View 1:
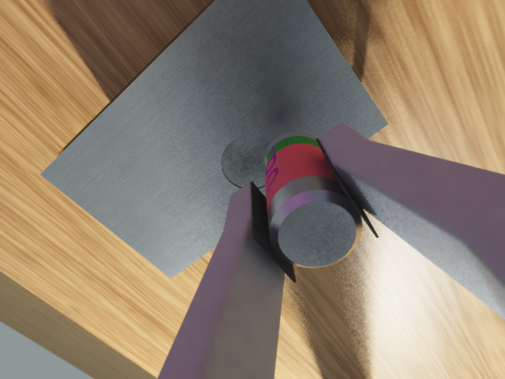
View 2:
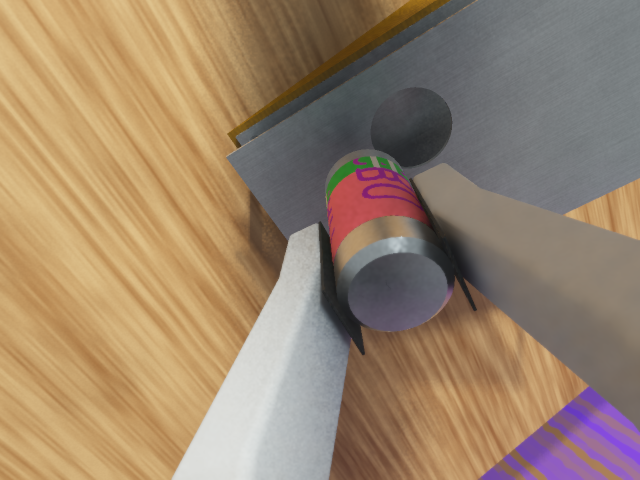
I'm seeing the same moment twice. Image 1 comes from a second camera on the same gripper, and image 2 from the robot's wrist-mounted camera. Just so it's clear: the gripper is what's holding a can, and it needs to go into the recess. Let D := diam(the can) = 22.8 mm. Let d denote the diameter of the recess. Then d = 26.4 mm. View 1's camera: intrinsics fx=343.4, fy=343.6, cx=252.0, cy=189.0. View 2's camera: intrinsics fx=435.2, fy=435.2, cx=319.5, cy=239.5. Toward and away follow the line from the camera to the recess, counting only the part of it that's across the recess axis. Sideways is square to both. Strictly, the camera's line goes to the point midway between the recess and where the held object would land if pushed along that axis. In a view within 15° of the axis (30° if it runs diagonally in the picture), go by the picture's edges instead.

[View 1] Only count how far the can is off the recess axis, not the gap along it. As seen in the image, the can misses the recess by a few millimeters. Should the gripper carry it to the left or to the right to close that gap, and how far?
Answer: To the left, 17.6 mm

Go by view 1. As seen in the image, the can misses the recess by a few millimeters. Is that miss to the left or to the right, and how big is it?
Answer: To the right, 17.6 mm

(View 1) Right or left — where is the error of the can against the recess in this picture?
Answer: Right

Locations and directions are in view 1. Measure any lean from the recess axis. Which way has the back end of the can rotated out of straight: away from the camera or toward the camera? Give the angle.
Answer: Toward the camera, 2°

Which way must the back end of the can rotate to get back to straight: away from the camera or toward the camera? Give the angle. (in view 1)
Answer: Away from the camera, 2°

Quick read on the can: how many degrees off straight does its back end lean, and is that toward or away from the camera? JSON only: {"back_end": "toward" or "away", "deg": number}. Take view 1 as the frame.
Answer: {"back_end": "toward", "deg": 2}

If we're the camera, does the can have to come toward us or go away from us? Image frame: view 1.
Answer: away from us

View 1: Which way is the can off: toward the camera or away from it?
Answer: Toward the camera, 9.1 mm.

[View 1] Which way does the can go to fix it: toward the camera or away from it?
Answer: Away from the camera, 9.1 mm.
